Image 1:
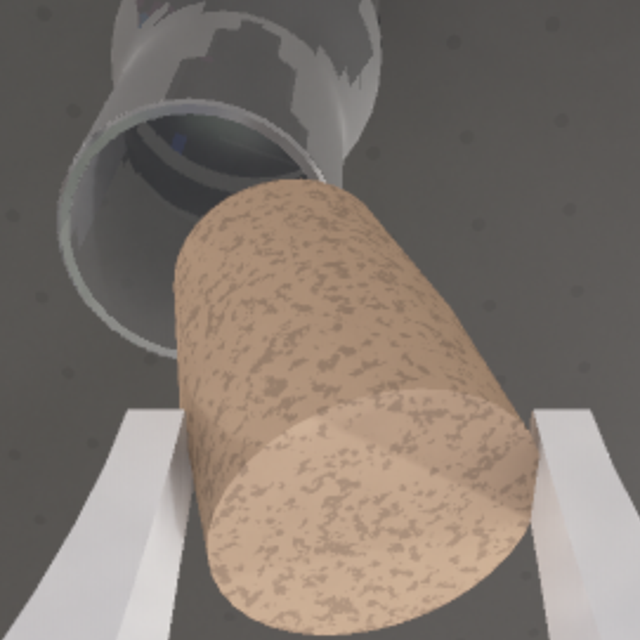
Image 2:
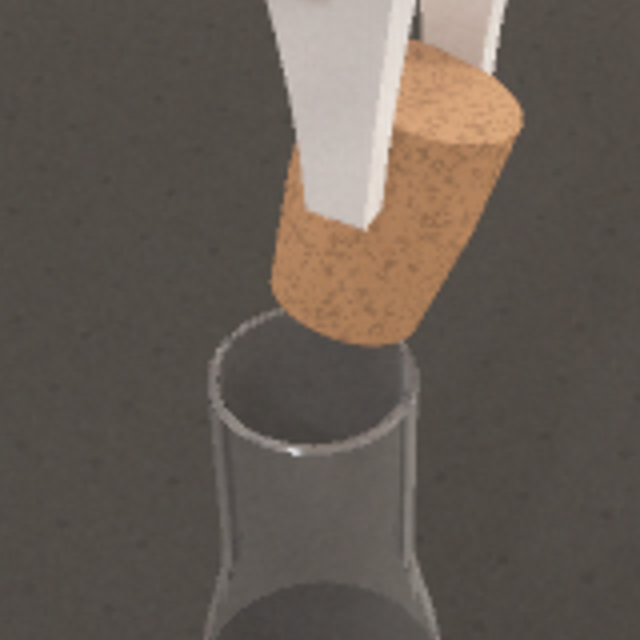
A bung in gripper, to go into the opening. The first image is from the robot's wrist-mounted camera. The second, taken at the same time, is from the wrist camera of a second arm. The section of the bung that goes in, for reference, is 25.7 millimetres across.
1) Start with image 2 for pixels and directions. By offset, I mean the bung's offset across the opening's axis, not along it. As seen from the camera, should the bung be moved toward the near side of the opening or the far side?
near

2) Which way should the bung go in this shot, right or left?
It should go left.

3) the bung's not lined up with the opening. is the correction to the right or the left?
to the left

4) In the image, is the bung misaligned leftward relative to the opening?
No

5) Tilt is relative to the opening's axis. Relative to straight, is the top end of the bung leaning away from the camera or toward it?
It leans 9 degrees away from the camera.

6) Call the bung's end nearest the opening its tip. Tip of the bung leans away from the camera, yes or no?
No

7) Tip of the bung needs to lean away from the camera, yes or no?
Yes

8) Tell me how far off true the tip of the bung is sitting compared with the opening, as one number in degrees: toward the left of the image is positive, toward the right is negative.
17°

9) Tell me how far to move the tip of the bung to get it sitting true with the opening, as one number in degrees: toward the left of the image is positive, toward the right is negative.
-17°

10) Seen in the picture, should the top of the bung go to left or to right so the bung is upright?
left
